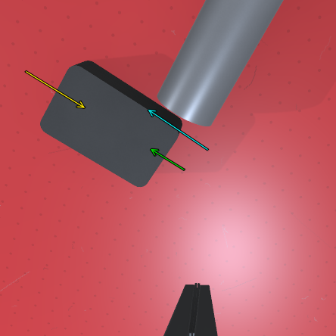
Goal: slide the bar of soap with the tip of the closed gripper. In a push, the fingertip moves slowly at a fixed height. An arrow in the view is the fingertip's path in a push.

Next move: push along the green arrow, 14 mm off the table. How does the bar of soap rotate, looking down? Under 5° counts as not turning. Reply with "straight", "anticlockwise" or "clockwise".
straight
